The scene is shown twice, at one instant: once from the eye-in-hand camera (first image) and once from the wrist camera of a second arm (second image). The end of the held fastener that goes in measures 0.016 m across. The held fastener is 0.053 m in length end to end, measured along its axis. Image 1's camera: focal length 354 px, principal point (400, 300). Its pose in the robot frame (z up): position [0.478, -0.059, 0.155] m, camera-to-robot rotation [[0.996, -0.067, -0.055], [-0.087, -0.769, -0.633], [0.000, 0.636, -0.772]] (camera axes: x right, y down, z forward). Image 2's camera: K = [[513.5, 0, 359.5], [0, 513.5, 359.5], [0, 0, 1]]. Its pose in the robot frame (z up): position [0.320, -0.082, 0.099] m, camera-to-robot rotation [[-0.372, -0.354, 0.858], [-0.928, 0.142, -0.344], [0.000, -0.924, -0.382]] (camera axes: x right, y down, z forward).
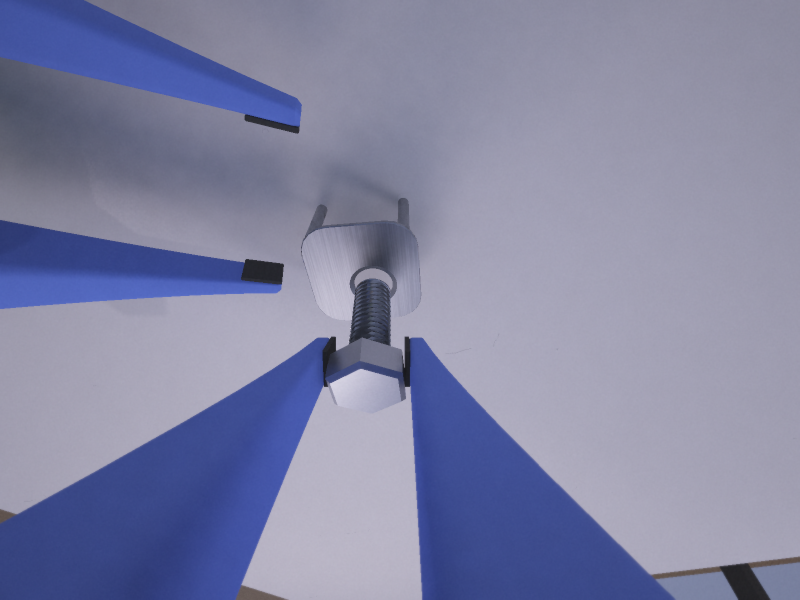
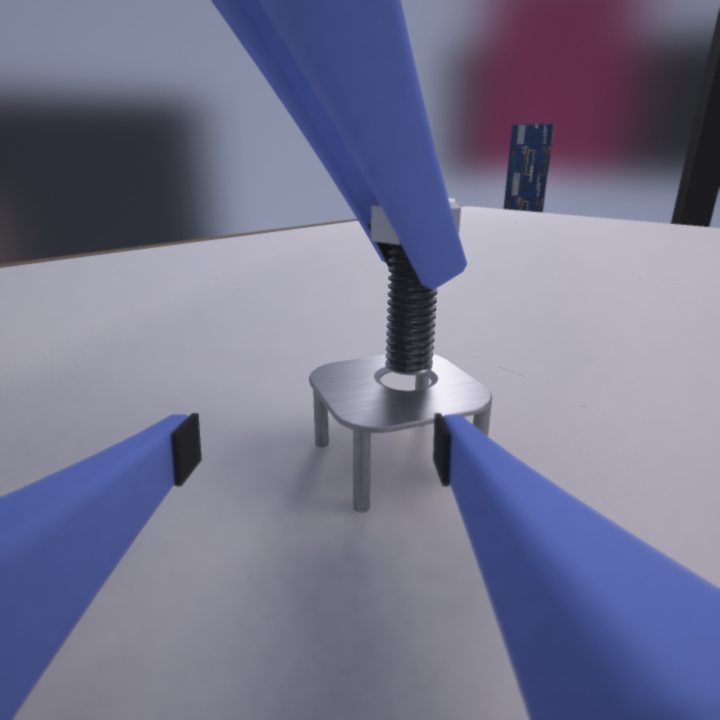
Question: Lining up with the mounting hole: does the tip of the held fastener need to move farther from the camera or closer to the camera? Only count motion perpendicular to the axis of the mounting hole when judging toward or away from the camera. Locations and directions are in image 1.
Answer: Closer
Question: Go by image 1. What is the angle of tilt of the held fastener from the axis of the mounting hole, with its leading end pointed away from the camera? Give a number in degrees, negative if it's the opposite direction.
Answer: -1
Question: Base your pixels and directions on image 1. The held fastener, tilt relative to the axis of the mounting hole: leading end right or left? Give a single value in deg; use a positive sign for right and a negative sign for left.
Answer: -1
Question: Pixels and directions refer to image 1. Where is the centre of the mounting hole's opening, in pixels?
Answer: (373, 285)
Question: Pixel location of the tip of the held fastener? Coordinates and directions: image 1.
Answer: (373, 291)
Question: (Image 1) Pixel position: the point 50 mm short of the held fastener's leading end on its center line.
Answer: (367, 386)
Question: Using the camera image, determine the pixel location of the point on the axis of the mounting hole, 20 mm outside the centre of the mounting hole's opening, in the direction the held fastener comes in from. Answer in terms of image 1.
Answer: (370, 315)
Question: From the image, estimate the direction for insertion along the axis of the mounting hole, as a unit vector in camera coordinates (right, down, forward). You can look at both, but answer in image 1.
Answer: [0.00, -0.64, 0.77]
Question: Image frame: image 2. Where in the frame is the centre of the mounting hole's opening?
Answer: (405, 376)
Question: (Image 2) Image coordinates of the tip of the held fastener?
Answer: (408, 366)
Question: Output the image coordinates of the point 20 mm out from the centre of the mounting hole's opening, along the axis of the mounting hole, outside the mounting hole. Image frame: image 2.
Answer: (408, 318)
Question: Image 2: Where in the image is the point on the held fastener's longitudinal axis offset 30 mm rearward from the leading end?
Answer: (413, 276)
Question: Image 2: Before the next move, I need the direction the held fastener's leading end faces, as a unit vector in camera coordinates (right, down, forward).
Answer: [-0.01, 0.93, 0.36]
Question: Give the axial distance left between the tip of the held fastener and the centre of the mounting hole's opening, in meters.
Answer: 0.0035 m
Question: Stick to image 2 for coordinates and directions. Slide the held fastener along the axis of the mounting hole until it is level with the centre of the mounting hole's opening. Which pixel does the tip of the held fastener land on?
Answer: (408, 376)
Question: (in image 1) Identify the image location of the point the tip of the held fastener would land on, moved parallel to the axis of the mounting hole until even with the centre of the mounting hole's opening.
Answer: (373, 286)
